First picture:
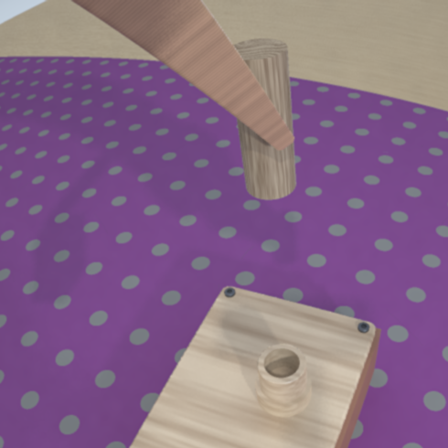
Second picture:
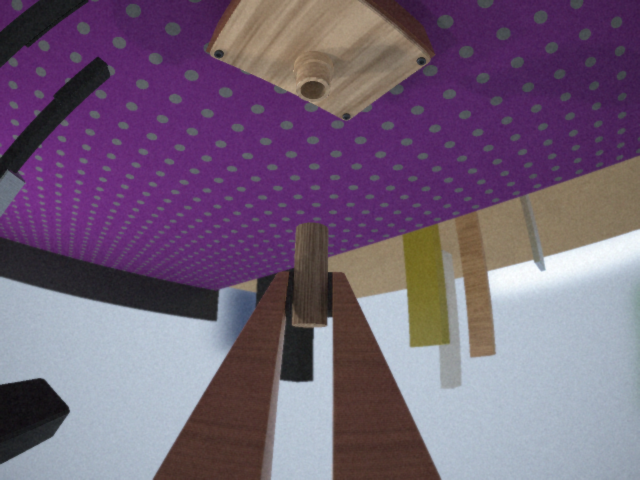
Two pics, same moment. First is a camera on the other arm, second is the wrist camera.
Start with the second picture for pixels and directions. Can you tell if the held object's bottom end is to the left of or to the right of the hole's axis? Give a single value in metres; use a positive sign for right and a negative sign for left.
0.0006

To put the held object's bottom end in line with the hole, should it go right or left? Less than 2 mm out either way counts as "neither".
neither

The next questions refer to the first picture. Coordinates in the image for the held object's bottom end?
(271, 184)

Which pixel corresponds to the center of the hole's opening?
(281, 362)

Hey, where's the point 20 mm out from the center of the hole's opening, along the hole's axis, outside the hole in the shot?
(279, 331)

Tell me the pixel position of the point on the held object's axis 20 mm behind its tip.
(264, 122)

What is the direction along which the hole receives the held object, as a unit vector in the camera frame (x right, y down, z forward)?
[0.06, 0.59, 0.80]

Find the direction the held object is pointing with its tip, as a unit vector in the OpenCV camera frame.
[0.08, 0.57, 0.81]

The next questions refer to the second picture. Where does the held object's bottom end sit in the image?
(312, 229)

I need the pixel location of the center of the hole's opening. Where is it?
(313, 90)

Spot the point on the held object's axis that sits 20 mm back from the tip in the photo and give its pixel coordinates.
(310, 274)

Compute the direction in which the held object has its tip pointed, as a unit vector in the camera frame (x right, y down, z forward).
[0.01, -0.93, 0.37]

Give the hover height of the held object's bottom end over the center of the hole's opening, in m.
0.0846

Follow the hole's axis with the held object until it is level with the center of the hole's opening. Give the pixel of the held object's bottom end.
(314, 91)

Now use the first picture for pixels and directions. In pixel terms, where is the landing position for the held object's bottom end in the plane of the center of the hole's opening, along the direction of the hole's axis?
(283, 361)
